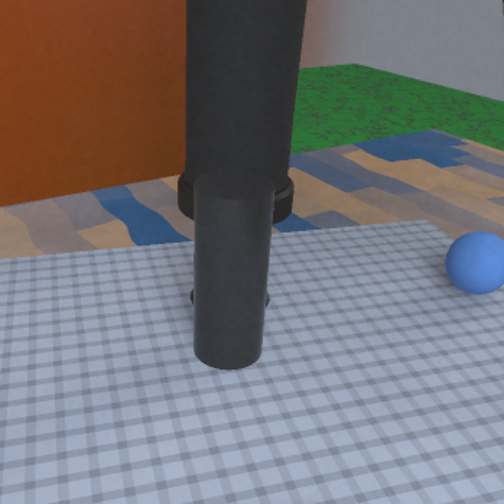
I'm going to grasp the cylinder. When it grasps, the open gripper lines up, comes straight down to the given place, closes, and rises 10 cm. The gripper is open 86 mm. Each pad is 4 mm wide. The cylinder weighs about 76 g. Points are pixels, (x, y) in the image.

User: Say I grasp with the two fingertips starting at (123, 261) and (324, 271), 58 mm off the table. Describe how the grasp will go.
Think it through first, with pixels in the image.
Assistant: Way in: clear.
The fingers overlap it by 30 mm from their tips.
They only catch its edge, so the first finger pushes it aside.
Answer: A finger catches its edge, and pushes it aside.
